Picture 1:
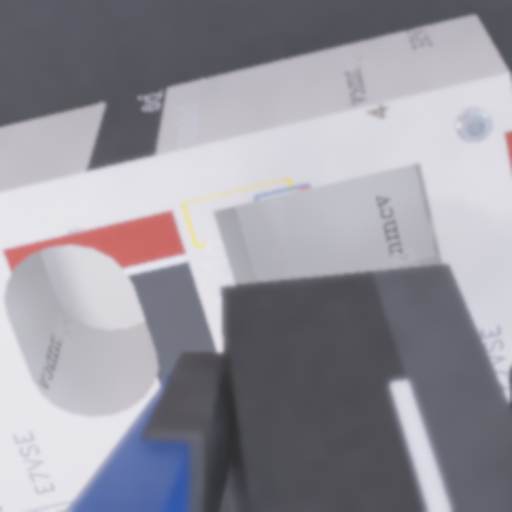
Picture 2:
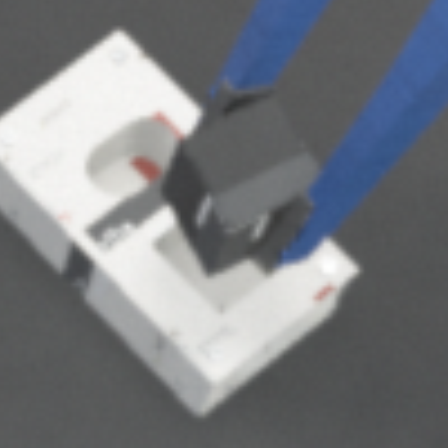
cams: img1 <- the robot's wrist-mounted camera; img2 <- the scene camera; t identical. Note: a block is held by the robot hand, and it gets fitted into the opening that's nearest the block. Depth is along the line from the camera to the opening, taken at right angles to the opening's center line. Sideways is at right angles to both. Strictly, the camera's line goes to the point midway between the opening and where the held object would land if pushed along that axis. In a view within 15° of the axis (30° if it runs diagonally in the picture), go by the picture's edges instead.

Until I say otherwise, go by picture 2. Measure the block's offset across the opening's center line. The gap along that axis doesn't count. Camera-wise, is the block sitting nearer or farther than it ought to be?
farther

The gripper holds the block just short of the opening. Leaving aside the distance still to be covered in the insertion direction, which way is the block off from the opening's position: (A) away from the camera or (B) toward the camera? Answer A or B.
A

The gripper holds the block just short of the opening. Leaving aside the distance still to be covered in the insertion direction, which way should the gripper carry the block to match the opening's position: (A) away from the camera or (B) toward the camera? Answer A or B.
B

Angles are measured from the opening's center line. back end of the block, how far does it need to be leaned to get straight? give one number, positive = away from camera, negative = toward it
+9°

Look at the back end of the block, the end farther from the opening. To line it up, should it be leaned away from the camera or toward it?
Away

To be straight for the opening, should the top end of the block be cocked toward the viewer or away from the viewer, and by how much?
Away from the viewer, 9°

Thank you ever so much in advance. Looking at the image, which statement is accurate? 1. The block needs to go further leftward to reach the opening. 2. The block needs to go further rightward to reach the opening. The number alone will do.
2

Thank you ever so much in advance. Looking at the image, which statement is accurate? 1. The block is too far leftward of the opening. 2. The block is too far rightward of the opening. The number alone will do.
1

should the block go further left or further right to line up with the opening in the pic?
further right

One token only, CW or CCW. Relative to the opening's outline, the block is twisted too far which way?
CW

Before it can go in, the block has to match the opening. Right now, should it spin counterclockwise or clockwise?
counterclockwise

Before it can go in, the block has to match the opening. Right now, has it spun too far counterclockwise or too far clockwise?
clockwise
